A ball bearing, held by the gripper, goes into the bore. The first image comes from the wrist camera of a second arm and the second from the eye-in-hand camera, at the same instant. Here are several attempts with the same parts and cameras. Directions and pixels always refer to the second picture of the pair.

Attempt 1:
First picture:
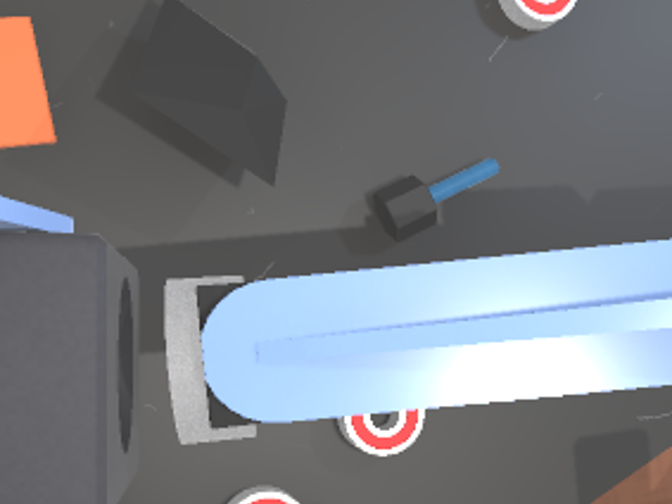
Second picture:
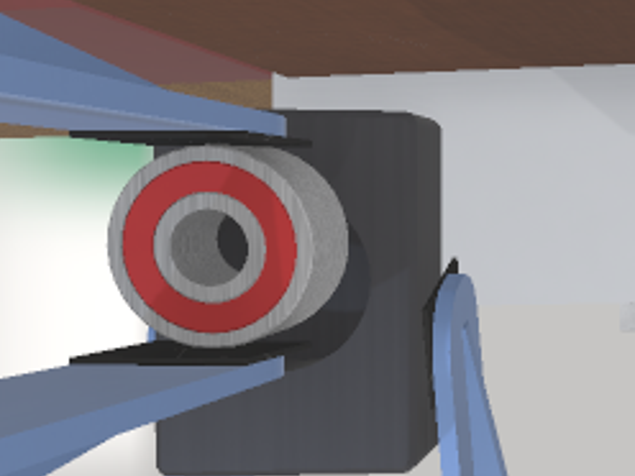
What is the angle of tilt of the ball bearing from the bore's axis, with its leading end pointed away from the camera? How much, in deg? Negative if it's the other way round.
-5.3
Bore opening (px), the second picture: [274, 280]
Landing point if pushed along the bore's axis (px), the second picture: [272, 237]

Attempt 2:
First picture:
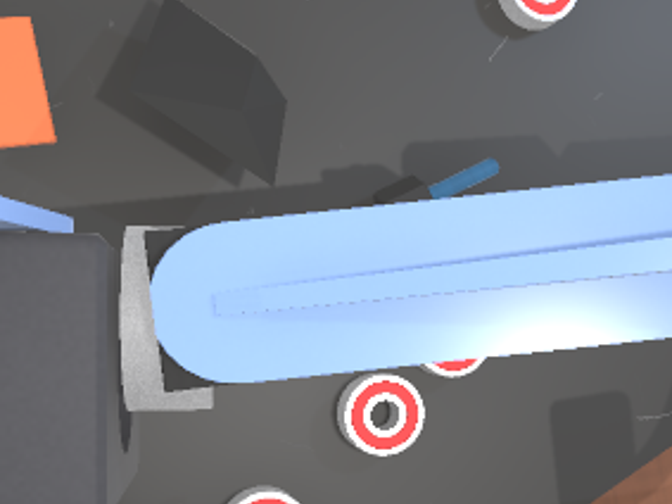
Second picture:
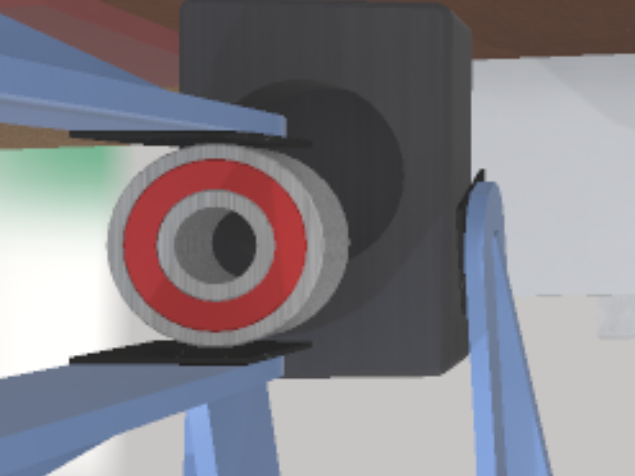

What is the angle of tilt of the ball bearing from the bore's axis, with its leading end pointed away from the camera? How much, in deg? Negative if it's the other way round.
0.0
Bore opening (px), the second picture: [304, 174]
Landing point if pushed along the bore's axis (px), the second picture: [253, 242]

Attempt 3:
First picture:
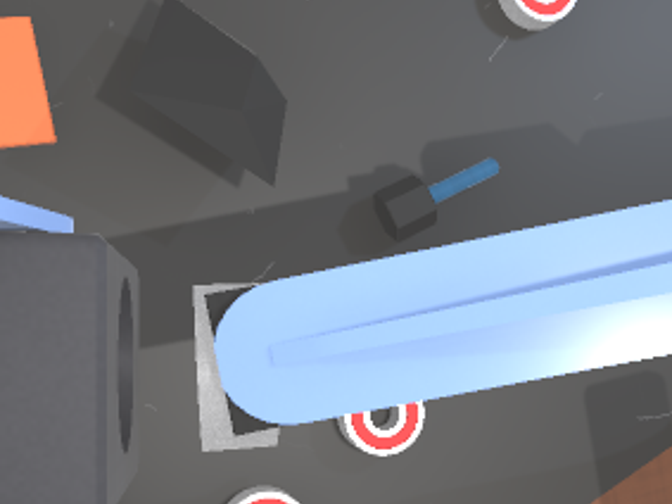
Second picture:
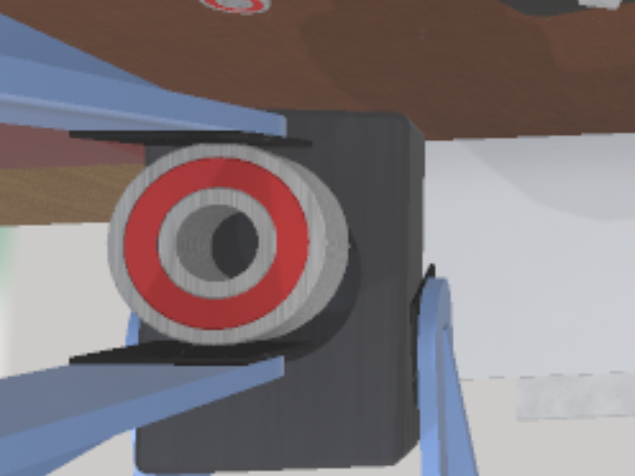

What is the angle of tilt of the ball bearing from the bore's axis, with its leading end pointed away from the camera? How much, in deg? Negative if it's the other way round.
-2.9
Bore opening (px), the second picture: [264, 274]
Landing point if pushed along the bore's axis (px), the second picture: [270, 249]

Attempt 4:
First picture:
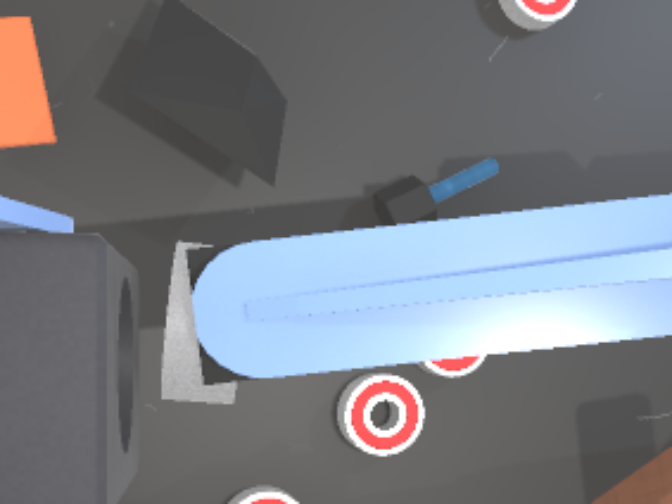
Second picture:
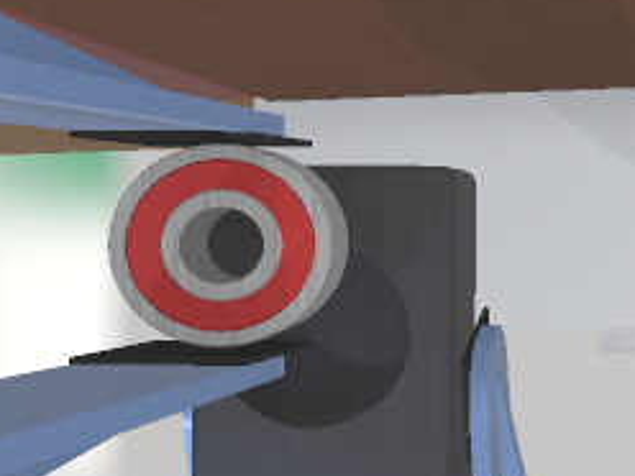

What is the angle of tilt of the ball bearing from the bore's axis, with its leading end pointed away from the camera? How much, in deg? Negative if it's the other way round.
5.5
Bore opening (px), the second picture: [314, 336]
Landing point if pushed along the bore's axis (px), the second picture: [262, 241]

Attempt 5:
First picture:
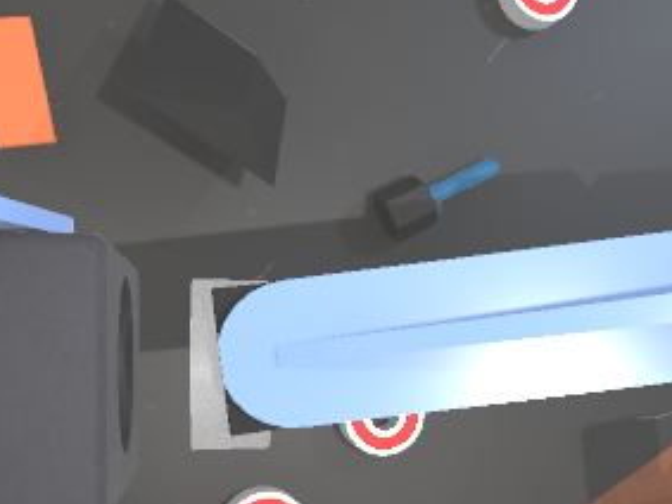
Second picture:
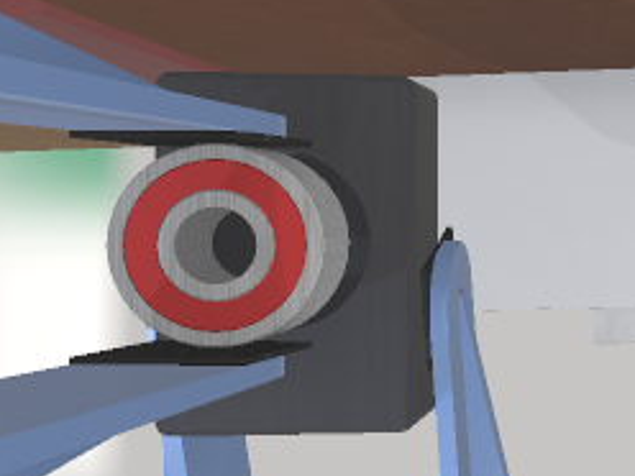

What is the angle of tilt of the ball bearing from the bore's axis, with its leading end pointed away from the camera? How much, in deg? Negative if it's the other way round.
0.0
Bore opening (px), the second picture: [274, 241]
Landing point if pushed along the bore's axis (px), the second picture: [274, 241]
